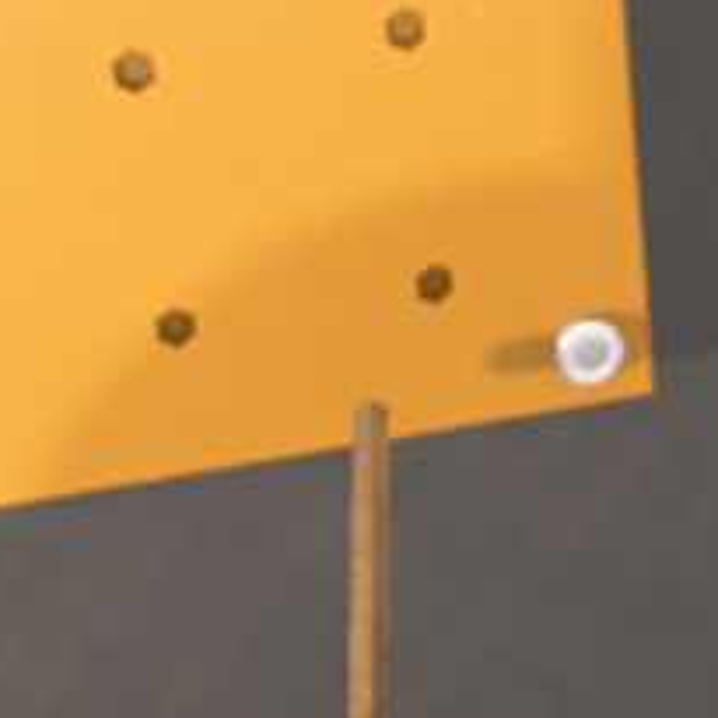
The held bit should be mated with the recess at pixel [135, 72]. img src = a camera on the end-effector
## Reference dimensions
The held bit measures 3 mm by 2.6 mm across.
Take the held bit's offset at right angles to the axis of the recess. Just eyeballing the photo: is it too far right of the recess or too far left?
It's too far right.
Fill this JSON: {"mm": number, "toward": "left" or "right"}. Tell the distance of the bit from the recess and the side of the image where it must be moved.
{"mm": 11, "toward": "left"}
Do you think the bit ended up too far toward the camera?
No
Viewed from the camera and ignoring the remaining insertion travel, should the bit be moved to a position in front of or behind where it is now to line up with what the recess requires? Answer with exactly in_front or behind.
in_front
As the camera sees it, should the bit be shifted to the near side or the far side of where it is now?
the near side
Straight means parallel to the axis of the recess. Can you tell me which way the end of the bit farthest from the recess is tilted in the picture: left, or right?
Left
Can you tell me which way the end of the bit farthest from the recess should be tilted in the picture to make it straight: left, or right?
Right
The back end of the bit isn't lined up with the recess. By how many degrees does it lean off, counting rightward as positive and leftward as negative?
-8°
